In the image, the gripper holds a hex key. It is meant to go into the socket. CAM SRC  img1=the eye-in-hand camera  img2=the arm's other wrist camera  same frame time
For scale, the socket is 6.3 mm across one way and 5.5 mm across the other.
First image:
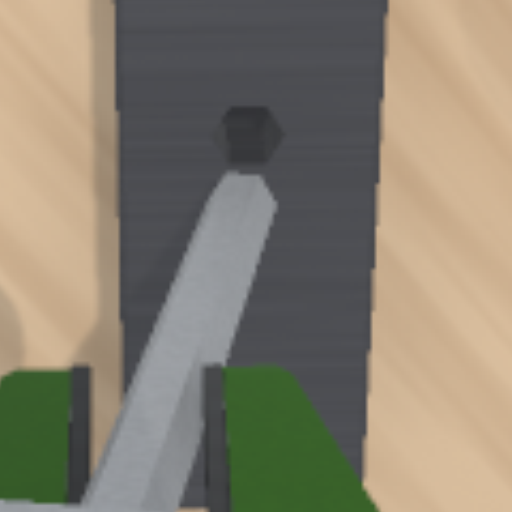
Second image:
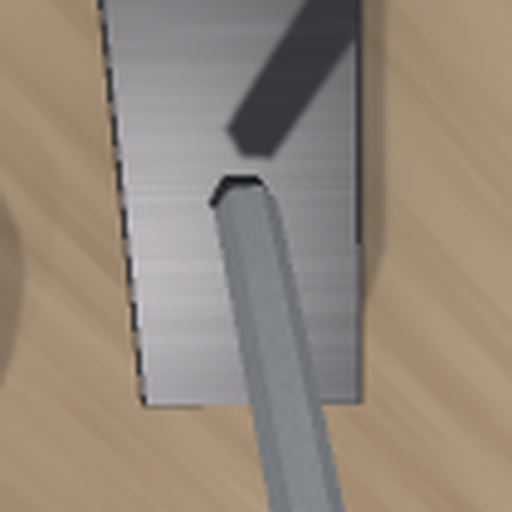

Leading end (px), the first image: (242, 201)
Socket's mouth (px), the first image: (248, 136)
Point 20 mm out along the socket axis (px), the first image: (260, 255)
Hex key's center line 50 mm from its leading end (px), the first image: (150, 448)
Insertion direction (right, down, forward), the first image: [0.02, -0.52, 0.85]
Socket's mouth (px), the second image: (241, 201)
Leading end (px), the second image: (245, 205)
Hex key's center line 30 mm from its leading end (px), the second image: (299, 469)
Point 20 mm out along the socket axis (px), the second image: (234, 333)
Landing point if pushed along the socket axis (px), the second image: (247, 170)
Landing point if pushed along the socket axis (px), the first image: (239, 169)

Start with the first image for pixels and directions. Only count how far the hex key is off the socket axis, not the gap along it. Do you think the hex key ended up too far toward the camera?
No

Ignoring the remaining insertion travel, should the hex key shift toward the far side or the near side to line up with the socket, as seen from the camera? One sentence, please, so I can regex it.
It should shift toward the near side.

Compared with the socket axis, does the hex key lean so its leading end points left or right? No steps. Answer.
Right

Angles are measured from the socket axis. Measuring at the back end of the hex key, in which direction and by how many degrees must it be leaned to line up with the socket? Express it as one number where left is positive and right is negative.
-8°

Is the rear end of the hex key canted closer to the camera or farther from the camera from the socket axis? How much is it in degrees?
Closer, 12°

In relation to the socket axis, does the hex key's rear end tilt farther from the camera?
No

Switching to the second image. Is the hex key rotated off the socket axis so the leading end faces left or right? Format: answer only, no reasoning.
Left

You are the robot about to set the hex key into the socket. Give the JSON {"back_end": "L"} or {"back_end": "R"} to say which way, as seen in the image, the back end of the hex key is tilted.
{"back_end": "R"}
